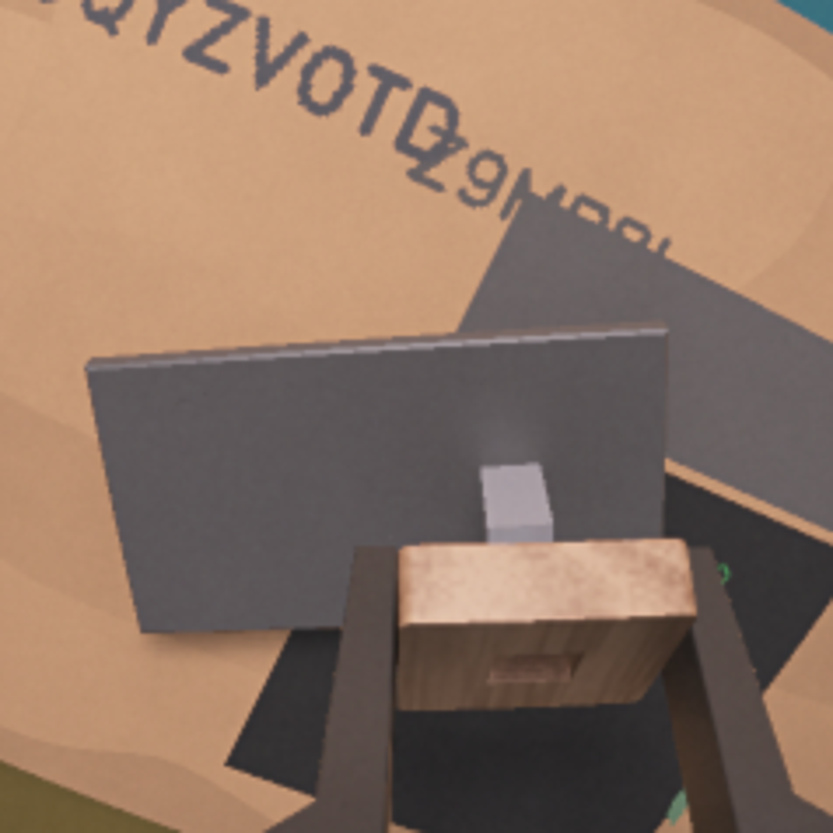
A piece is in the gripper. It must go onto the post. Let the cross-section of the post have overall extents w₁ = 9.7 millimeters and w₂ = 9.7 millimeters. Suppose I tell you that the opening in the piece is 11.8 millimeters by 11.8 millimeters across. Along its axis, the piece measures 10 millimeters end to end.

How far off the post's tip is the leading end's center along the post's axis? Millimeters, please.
12 mm
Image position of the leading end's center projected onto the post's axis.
(528, 598)
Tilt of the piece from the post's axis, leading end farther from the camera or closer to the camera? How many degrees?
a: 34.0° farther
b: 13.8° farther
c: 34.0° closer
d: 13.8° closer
c
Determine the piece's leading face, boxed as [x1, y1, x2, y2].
[396, 537, 689, 646]
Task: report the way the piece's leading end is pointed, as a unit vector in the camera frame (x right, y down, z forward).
[-0.02, -0.83, 0.55]
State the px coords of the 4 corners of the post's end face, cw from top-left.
(487, 528), (553, 523), (553, 579), (489, 583)
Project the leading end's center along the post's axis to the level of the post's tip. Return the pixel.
(522, 553)
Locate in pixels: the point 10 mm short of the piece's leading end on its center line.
(534, 665)
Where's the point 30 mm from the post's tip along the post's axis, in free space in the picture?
(540, 675)
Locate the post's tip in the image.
(521, 554)
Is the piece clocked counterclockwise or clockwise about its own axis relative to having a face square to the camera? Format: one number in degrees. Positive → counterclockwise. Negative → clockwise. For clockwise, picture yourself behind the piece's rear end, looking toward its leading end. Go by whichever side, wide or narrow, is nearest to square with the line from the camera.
-8.3
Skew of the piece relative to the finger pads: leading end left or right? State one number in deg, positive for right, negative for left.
-2.5
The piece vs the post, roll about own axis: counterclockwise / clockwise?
Clockwise
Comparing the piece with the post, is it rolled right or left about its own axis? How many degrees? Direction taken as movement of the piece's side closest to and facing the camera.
4.7° right
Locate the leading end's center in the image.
(529, 598)
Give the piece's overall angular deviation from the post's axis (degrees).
34.3
